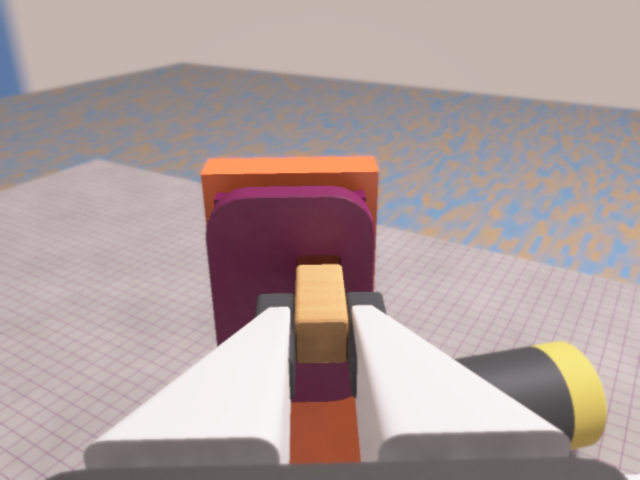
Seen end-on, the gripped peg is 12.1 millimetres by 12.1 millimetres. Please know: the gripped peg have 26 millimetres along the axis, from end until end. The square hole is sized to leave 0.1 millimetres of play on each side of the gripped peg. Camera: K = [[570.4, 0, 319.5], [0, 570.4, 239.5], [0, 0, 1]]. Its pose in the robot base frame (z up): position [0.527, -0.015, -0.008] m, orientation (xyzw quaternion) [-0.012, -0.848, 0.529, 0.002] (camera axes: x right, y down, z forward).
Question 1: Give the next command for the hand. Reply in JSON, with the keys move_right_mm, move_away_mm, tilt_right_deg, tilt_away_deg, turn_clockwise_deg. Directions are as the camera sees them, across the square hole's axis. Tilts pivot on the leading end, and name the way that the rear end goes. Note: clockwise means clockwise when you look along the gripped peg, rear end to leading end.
{"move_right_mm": 0.0, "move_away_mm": 0.0, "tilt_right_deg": 0, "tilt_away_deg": 0, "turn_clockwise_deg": 0}
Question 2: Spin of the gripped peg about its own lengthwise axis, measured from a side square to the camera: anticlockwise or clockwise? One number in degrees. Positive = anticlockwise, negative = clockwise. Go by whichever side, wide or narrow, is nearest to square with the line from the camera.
-1.6
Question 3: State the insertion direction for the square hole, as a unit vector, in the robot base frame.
[0.00, -1.00, 0.00]
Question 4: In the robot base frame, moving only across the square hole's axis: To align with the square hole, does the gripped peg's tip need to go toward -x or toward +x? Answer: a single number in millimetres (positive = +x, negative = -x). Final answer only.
0.0
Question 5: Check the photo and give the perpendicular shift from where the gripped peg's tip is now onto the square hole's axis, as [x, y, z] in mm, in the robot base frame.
[0.0, 0.0, 0.0]
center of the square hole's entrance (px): [318, 275]
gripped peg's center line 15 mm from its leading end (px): [320, 314]
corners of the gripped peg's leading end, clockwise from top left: [297, 265], [340, 265], [339, 301], [298, 301]
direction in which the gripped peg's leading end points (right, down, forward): [-0.02, -0.44, 0.90]
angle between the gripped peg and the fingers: 0.0°
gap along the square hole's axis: 4.8 mm
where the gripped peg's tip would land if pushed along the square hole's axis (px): [318, 275]
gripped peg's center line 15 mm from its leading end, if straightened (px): [320, 314]
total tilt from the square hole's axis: 0.1°
